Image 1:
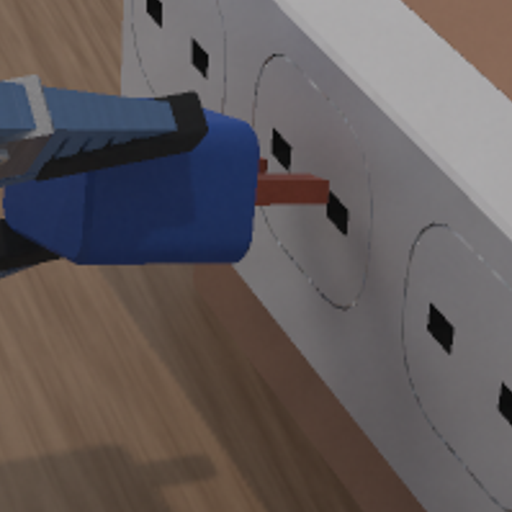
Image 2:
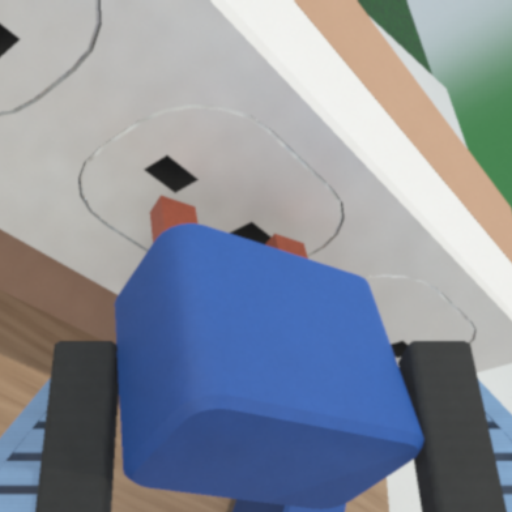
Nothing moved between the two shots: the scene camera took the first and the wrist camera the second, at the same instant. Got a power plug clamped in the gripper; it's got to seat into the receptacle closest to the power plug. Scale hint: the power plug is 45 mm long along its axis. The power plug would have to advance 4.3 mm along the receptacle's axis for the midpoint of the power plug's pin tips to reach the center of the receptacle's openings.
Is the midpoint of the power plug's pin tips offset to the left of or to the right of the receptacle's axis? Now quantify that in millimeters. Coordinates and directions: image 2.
right, 3 mm

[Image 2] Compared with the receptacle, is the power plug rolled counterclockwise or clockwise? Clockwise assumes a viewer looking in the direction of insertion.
counterclockwise

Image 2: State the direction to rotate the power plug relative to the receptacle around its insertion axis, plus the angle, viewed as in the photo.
clockwise, 20°

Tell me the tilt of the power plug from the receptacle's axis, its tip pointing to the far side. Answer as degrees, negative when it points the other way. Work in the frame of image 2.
8

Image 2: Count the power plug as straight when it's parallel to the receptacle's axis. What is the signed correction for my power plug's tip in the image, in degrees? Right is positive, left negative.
8°

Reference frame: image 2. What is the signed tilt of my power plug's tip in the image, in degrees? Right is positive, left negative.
-8°

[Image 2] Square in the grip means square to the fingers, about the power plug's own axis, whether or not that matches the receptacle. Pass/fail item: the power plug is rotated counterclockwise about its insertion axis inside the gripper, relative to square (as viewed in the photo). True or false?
False

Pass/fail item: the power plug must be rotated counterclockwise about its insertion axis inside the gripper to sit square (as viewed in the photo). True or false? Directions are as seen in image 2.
True
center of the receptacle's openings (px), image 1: (308, 181)
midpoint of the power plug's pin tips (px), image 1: (289, 178)
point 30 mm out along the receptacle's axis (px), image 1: (143, 212)
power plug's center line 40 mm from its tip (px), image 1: (69, 178)
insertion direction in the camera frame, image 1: [0.96, -0.20, 0.21]
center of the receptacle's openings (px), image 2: (214, 207)
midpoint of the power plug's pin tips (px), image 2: (229, 226)
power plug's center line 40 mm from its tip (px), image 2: (271, 435)
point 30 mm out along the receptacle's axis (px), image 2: (213, 363)
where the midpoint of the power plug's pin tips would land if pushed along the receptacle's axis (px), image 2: (229, 206)
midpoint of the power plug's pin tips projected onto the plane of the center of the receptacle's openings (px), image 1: (313, 173)

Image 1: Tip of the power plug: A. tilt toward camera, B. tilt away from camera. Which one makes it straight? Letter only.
A

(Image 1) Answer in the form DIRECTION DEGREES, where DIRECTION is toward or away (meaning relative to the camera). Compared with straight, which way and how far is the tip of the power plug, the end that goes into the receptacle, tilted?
away 5
